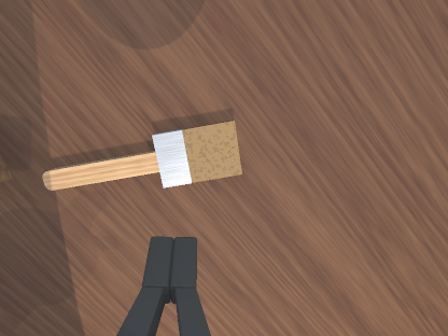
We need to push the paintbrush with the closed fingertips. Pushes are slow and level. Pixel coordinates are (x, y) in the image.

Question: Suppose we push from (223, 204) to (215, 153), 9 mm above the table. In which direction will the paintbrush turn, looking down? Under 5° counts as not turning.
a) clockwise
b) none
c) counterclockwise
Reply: c
